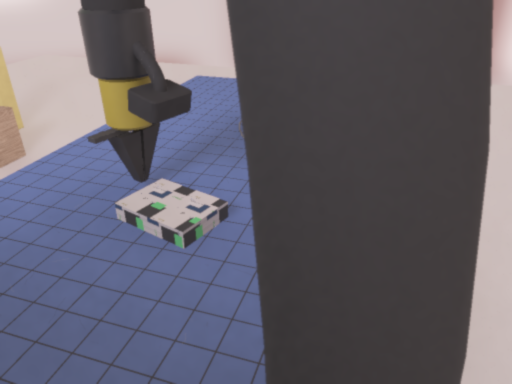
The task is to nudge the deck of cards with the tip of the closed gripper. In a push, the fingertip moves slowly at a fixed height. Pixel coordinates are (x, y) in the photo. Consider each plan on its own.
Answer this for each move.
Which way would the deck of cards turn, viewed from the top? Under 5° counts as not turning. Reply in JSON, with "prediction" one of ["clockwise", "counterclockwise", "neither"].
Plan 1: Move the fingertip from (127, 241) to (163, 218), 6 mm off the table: {"prediction": "neither"}
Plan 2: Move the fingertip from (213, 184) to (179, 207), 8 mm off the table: {"prediction": "neither"}
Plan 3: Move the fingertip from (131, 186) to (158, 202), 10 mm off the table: {"prediction": "neither"}
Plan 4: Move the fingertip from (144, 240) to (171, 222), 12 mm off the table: {"prediction": "counterclockwise"}
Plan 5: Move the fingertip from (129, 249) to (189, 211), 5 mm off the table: {"prediction": "counterclockwise"}
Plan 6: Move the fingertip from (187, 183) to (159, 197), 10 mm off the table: {"prediction": "counterclockwise"}
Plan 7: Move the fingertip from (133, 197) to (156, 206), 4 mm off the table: {"prediction": "neither"}
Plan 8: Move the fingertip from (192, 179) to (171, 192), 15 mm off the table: {"prediction": "counterclockwise"}
